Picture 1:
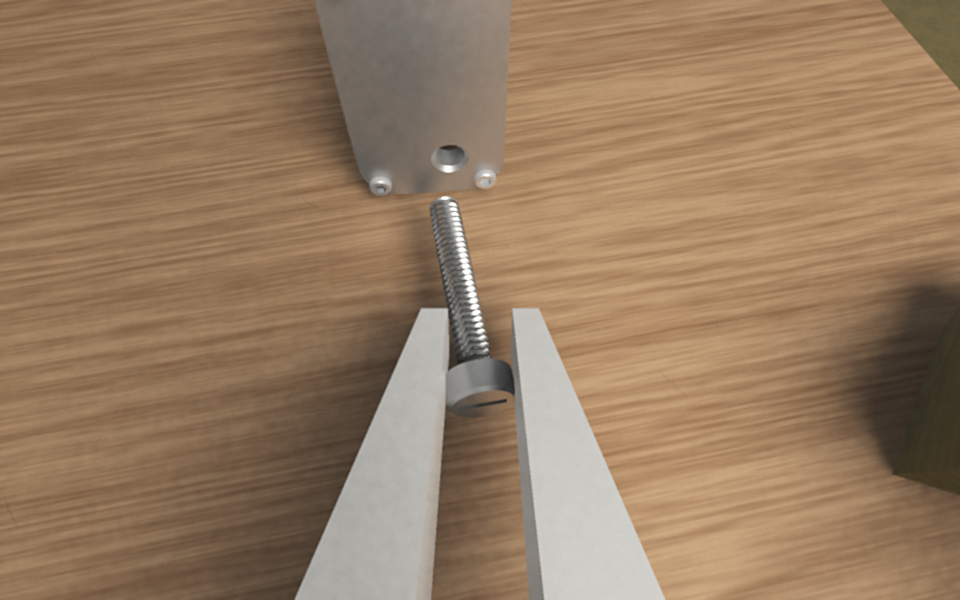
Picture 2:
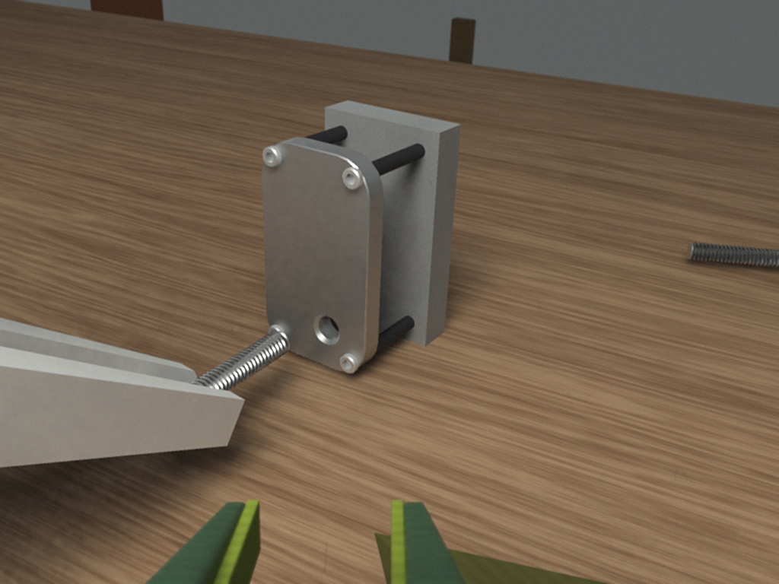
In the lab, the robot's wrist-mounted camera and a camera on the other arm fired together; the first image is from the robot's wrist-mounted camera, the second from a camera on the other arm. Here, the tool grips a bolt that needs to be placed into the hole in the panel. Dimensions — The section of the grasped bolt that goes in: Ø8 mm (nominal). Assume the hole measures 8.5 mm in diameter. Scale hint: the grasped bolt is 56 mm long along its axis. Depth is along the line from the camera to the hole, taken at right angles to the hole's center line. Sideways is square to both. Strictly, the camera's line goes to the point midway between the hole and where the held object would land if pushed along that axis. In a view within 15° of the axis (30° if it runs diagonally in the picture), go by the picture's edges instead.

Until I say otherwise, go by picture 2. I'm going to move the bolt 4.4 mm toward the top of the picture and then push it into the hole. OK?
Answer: No. That move goes the wrong way. Swing the bolt's rear end 6 degrees away from the viewer, pivoting on its tip. Move the bolt 4.4 mm toward the bottom of the picture. Then slide it straight in.
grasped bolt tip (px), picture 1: [444, 205]
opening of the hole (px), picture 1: [450, 158]
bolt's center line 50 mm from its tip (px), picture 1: [477, 377]
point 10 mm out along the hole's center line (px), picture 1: [452, 185]
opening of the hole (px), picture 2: [326, 329]
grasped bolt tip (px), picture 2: [279, 341]
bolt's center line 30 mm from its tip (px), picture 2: [216, 383]
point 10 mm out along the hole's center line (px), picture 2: [306, 341]
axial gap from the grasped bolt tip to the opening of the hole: 19.8 mm
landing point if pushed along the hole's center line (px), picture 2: [320, 317]
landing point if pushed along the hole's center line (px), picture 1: [440, 150]
